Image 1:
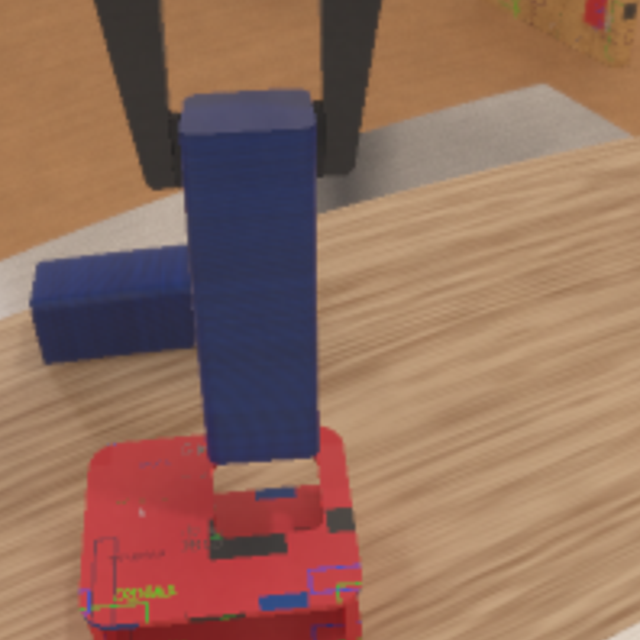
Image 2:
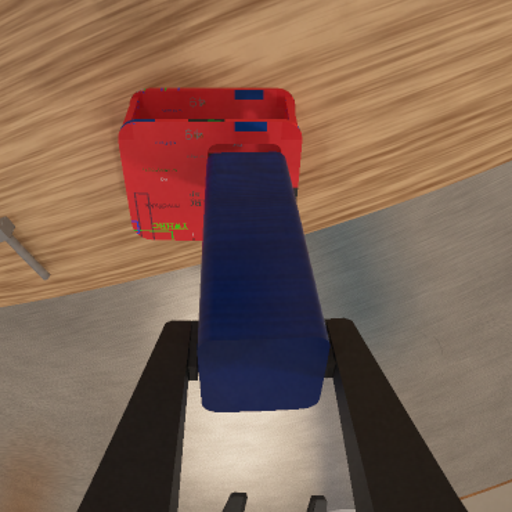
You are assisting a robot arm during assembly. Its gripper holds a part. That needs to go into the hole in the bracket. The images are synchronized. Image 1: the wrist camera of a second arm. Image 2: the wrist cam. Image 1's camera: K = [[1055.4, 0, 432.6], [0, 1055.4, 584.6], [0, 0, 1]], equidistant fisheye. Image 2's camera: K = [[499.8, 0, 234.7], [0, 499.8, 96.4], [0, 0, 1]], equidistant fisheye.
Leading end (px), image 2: (246, 186)
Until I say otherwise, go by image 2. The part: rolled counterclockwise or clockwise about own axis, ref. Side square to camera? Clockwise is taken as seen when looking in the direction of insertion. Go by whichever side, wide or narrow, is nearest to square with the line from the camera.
Clockwise
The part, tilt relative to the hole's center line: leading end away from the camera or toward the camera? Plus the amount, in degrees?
Away, 8°
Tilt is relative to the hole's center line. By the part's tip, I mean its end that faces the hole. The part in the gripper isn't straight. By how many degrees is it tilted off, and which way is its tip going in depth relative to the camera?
8°, tip away from the camera
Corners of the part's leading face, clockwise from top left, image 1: (207, 401), (312, 394), (321, 457), (207, 466)
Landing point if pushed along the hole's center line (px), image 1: (266, 473)
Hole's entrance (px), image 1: (266, 492)
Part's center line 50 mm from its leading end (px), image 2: (253, 271)
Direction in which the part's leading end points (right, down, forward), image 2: [-0.02, -0.36, 0.93]
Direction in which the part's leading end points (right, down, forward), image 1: [-0.05, 0.72, 0.70]
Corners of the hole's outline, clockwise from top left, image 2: (207, 143), (282, 143), (278, 200), (209, 200)
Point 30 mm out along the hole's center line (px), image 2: (245, 221)
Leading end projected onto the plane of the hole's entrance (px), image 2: (245, 159)
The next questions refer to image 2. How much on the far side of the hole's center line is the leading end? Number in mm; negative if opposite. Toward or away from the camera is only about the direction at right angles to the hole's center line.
-7.5
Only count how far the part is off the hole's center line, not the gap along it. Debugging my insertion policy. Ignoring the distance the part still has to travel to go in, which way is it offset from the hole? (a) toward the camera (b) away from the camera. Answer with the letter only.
a
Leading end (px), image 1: (262, 428)
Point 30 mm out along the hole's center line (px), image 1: (259, 415)
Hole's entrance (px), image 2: (244, 173)
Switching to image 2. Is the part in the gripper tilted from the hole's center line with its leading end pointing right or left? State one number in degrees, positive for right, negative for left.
-1
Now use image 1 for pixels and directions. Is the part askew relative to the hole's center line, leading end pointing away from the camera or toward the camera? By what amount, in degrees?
Toward, 8°
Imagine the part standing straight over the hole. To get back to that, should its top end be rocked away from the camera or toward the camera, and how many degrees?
Toward the camera, 8 degrees.
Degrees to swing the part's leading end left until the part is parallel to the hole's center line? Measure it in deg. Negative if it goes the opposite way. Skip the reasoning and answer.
-1
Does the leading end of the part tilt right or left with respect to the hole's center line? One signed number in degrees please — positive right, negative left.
-1
